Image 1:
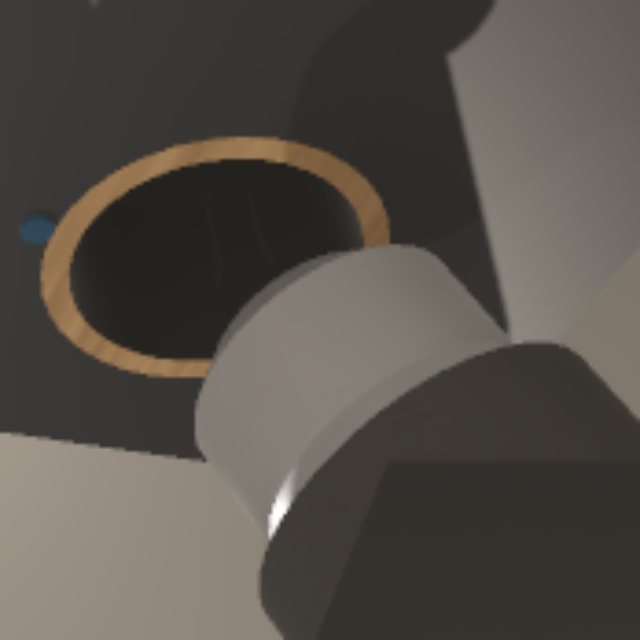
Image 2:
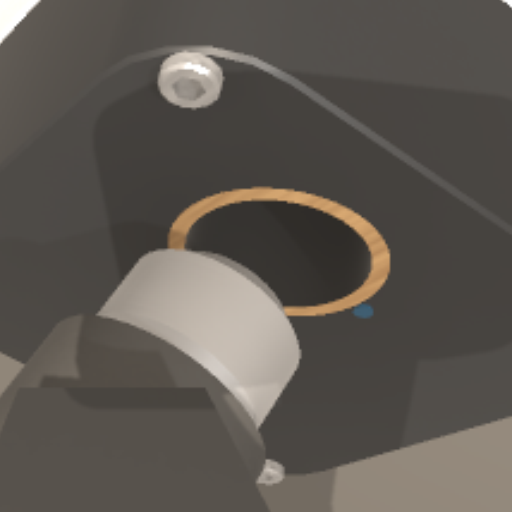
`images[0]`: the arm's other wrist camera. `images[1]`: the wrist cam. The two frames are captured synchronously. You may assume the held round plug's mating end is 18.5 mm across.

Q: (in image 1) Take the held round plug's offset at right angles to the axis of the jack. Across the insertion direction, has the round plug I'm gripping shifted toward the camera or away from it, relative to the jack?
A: It has shifted away from the camera.
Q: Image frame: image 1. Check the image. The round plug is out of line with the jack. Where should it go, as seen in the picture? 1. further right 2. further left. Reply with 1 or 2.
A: 2
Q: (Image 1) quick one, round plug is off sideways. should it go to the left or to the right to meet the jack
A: to the left
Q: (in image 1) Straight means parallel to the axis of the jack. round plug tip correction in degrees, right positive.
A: 21
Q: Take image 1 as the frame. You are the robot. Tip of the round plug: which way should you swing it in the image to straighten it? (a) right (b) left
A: a
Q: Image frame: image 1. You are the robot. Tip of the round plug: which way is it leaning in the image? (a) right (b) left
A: b
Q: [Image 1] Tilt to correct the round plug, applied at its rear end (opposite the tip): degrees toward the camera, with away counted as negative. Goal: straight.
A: 3°
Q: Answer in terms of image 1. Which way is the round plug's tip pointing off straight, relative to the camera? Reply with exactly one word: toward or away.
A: toward
